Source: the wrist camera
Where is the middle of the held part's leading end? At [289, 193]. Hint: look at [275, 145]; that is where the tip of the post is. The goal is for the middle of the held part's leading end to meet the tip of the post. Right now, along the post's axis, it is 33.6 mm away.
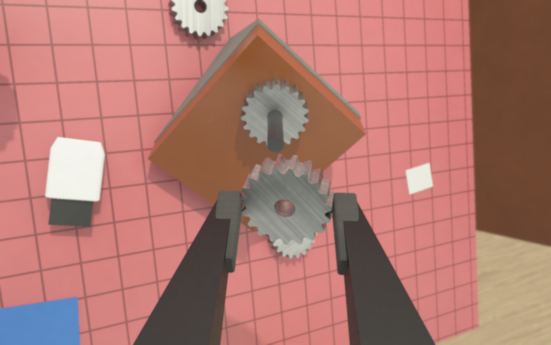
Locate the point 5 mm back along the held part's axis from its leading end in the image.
[286, 200]
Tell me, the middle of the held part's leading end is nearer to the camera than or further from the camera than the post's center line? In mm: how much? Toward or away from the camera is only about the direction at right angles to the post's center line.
further, 2 mm
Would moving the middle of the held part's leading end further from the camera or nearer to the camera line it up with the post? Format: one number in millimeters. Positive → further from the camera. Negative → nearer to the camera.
-2
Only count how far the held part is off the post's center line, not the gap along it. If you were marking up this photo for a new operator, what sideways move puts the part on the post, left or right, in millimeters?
Left, 5 mm
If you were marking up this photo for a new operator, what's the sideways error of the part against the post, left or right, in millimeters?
Right, 5 mm
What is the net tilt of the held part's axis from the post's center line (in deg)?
12 deg
